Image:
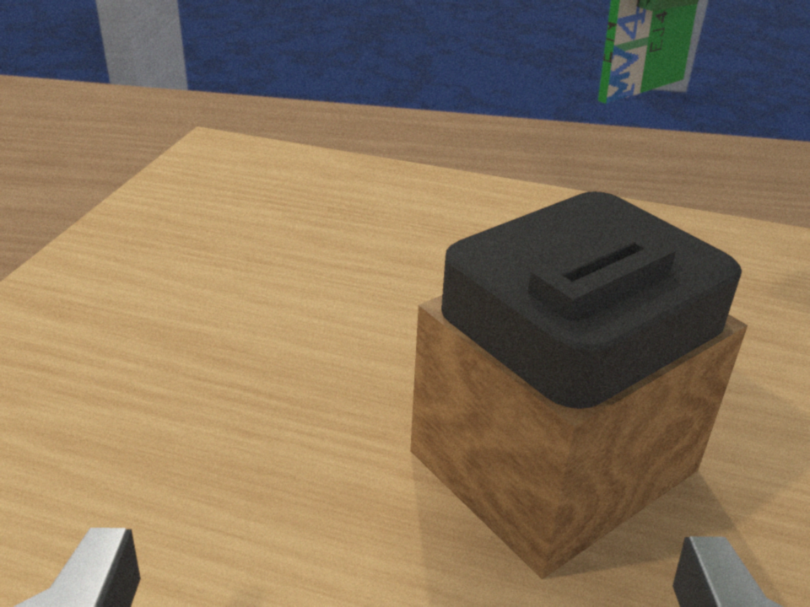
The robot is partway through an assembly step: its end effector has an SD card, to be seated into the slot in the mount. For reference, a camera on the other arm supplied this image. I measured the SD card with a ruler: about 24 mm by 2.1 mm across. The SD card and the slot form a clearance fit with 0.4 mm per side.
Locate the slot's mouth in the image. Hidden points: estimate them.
(605, 261)
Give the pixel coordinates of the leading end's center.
(642, 90)
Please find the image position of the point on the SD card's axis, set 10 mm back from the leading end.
(649, 40)
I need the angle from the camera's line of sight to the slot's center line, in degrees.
59°
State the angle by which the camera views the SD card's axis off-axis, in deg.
72°
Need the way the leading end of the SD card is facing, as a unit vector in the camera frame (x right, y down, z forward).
[0.00, 0.84, 0.54]
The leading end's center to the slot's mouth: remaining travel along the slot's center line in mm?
41.0 mm
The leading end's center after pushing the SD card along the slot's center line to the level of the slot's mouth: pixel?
(606, 260)
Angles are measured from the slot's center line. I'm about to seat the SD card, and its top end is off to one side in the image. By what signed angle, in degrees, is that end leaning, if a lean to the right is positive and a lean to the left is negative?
-3°
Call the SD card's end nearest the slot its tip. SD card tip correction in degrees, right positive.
-3
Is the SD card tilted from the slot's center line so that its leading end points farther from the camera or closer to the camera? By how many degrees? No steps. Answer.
closer, 2°
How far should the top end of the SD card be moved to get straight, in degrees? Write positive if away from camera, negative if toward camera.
-2°
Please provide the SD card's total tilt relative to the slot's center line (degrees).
3°
